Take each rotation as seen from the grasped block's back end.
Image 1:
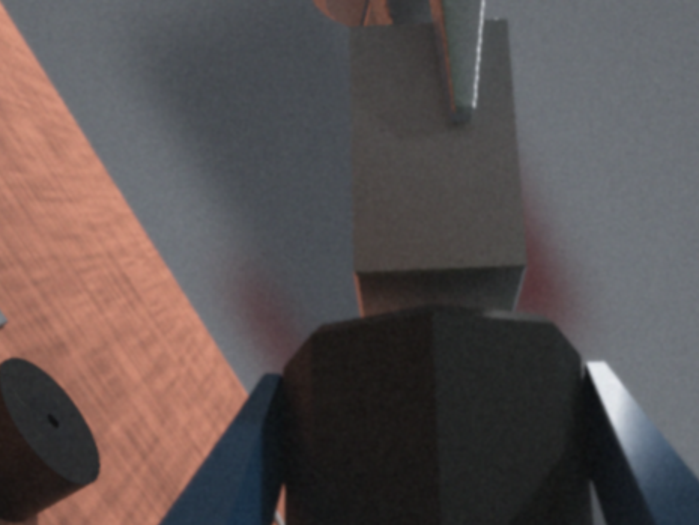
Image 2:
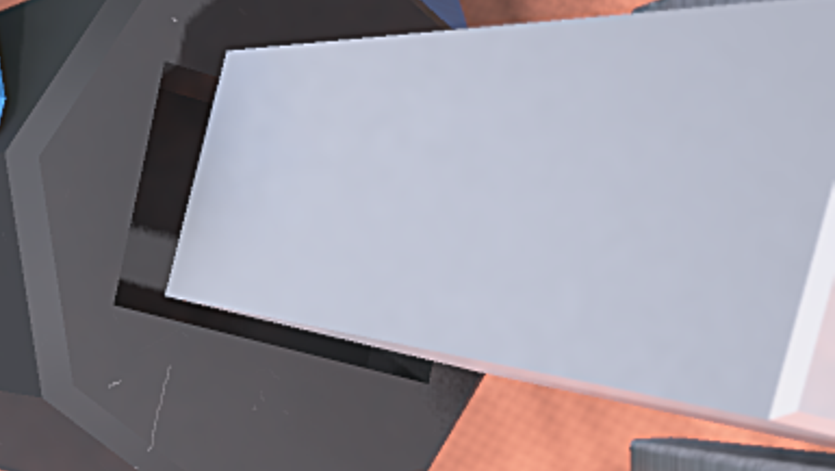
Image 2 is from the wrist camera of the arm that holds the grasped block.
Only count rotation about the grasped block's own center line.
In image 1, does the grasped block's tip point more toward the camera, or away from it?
toward

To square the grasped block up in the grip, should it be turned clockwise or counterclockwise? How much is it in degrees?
14 degrees counterclockwise

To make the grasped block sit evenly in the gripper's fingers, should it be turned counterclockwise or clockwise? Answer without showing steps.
counterclockwise
